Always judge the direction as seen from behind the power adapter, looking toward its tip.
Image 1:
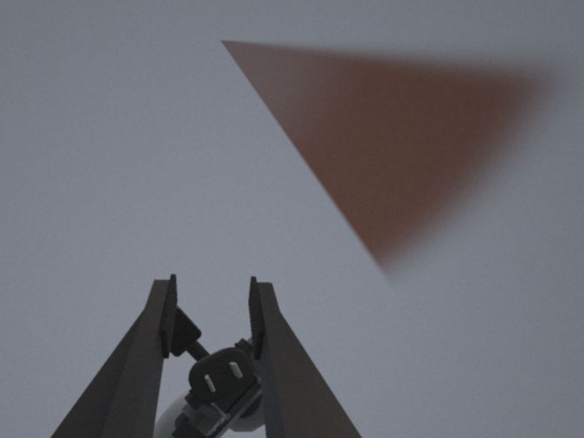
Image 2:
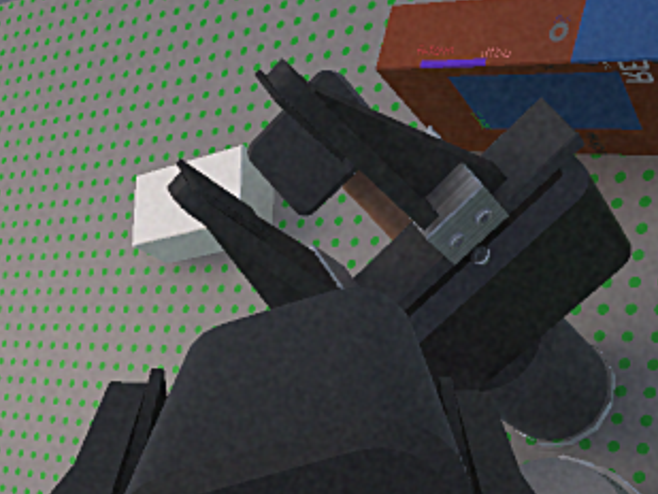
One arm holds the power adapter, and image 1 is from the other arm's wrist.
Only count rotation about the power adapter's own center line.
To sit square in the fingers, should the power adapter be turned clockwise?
yes
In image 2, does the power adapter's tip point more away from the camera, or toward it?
away
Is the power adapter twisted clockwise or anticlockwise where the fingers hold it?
anticlockwise
